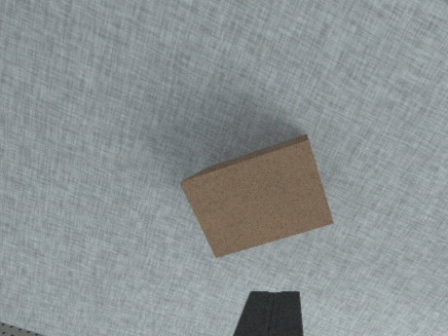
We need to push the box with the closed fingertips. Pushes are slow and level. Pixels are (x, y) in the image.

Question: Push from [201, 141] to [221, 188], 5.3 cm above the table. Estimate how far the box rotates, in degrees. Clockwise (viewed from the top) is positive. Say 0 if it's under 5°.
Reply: -19
